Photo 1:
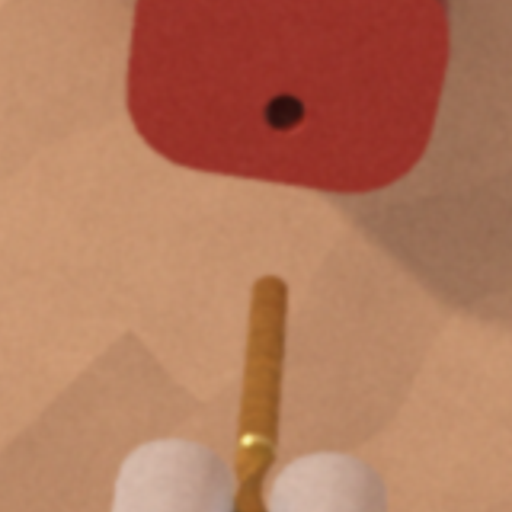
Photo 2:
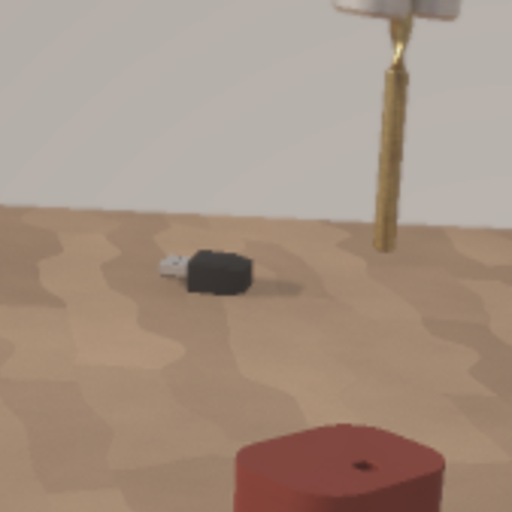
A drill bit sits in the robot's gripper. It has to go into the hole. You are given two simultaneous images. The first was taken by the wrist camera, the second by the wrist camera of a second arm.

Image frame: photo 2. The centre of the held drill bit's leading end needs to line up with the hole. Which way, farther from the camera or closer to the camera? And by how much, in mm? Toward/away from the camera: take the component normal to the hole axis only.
0.1 mm farther
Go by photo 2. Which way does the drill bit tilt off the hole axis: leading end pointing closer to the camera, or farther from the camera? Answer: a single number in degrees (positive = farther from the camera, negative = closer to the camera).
0
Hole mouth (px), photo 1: [285, 114]
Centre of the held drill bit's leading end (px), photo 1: [270, 289]
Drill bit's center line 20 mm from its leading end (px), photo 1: [260, 399]
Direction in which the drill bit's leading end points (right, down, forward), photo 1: [0.05, -0.63, 0.77]
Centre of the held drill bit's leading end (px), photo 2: [383, 249]
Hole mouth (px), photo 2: [366, 465]
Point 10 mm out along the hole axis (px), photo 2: [370, 413]
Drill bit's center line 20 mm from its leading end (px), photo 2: [393, 128]
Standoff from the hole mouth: 39.2 mm
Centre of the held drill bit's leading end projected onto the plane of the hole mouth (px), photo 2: [367, 466]
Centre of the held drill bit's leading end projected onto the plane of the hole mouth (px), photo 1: [285, 115]
